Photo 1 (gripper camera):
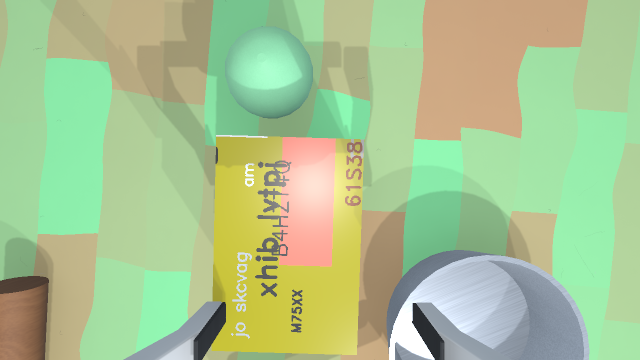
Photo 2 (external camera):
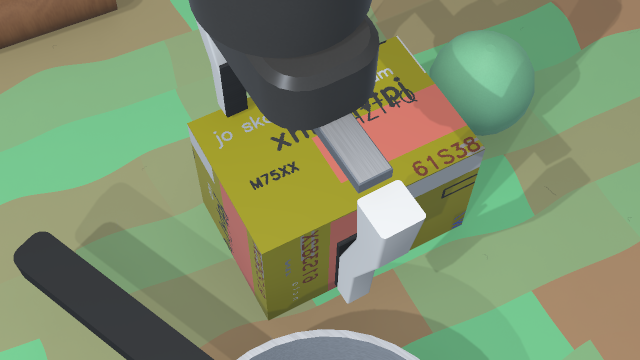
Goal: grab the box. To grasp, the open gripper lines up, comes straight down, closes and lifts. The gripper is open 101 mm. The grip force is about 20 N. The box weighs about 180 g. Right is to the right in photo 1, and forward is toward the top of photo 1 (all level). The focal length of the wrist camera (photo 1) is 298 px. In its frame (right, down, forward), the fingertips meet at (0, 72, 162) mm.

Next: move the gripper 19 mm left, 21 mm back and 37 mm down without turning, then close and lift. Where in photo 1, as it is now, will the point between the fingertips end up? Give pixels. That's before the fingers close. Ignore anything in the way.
(290, 318)

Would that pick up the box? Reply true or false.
true

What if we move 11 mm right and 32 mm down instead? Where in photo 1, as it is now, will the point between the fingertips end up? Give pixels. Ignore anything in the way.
(335, 289)

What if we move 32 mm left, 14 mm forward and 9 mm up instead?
(255, 294)
